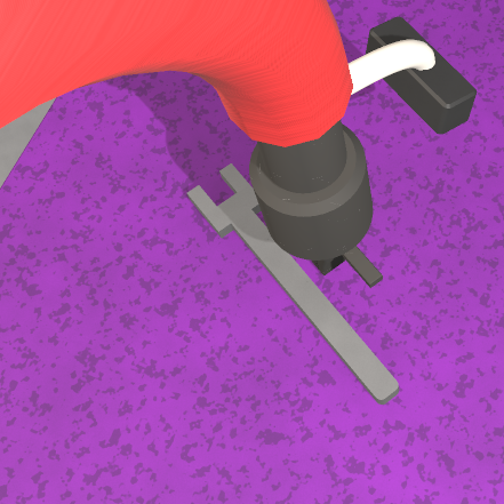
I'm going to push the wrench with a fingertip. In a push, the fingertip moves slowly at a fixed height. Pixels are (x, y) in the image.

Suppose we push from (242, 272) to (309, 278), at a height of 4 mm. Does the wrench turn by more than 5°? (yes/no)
no
